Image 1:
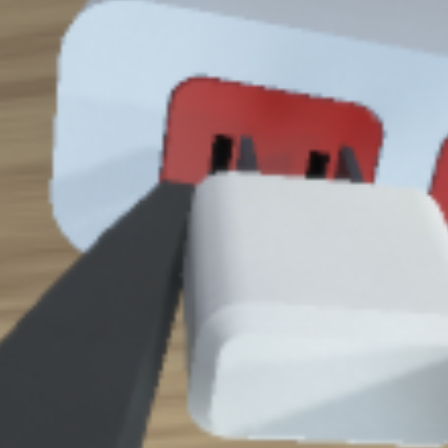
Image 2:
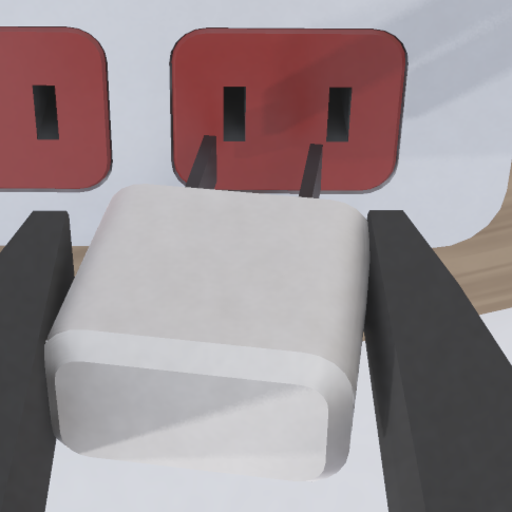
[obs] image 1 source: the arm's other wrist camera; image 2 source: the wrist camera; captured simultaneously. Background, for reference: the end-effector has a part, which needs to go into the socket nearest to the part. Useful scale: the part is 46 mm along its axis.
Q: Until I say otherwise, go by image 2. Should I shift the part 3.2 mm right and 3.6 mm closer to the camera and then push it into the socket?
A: Not yet. Tilt the part's rear end 9° right, pivoting on its tip. Then make that move, and push it straight in.
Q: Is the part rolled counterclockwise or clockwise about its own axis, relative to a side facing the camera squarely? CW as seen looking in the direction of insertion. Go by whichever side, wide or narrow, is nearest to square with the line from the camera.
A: Counterclockwise
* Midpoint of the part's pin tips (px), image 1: (292, 161)
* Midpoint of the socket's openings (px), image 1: (268, 169)
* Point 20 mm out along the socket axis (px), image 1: (255, 243)
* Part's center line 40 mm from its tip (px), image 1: (337, 349)
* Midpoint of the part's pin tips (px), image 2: (263, 161)
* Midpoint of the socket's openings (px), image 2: (286, 114)
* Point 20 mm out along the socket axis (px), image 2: (293, 203)
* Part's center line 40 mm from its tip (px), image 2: (203, 375)
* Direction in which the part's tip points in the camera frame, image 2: [0.17, -0.56, 0.81]
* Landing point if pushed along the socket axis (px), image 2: (262, 141)
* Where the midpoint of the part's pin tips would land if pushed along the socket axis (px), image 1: (294, 146)
